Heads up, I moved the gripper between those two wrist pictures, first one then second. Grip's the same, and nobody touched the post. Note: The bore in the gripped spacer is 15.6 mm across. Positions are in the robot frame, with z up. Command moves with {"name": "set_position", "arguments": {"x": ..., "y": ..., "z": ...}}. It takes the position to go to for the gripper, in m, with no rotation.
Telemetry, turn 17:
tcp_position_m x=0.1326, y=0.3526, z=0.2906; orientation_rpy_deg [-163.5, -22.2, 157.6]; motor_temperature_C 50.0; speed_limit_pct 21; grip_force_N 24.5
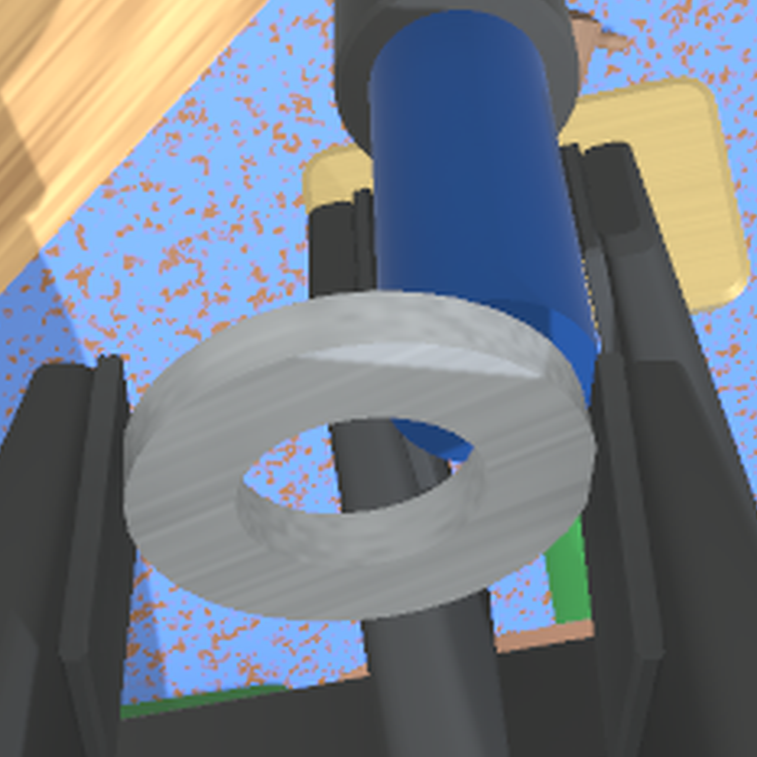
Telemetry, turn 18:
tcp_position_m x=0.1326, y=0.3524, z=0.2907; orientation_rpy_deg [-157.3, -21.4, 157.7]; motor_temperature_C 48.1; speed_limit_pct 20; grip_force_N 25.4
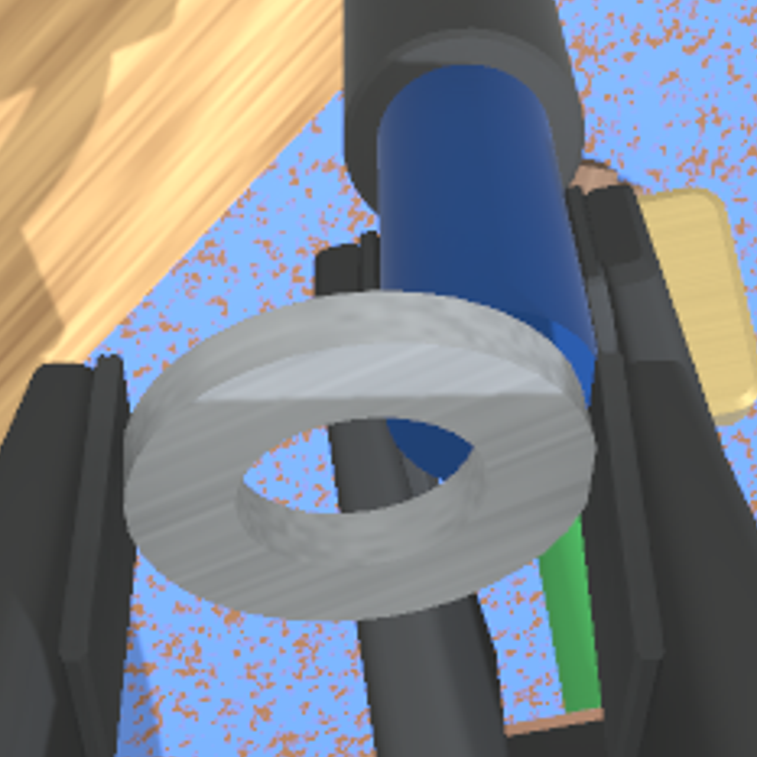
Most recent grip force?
25.4 N
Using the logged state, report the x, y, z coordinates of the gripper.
x=0.1326, y=0.3524, z=0.2907
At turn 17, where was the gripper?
x=0.1326, y=0.3526, z=0.2906
